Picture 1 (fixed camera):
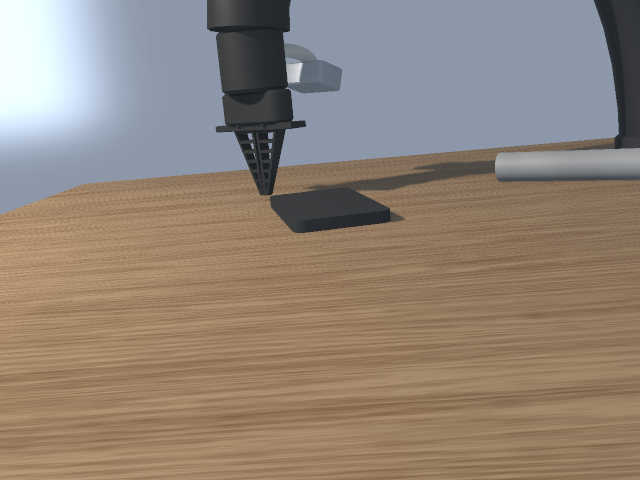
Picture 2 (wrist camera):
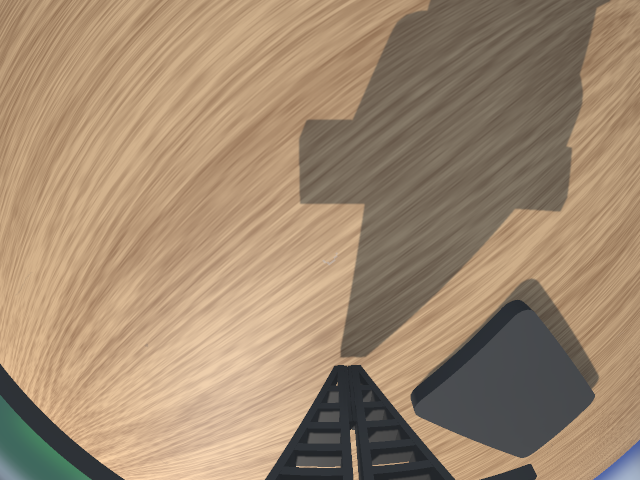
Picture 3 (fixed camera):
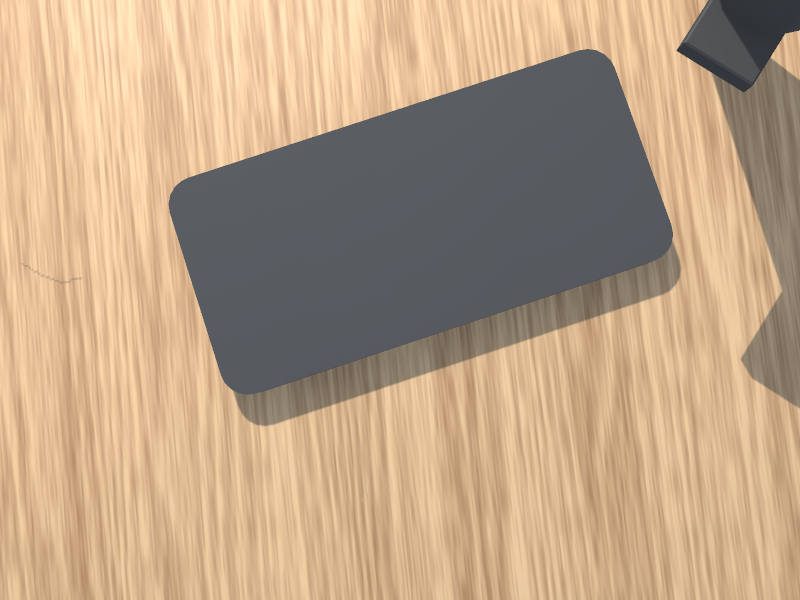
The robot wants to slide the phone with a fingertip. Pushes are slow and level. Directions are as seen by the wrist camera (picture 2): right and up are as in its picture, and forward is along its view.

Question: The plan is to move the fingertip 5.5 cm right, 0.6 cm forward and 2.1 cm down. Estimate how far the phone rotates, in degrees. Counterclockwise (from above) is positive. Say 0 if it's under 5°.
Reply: 0

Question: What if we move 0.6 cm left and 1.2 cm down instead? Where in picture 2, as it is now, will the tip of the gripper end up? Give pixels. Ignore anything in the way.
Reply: (332, 394)

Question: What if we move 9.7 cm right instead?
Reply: (530, 348)
